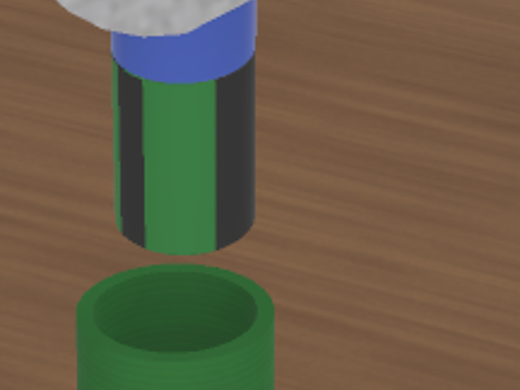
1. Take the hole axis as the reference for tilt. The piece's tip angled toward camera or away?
away

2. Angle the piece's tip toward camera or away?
toward

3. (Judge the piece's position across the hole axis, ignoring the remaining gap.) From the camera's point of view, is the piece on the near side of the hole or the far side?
The far side.

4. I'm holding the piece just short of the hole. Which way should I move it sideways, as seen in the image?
Left.

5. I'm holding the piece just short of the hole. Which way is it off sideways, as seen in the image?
Right.

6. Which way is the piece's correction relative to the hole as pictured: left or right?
Left
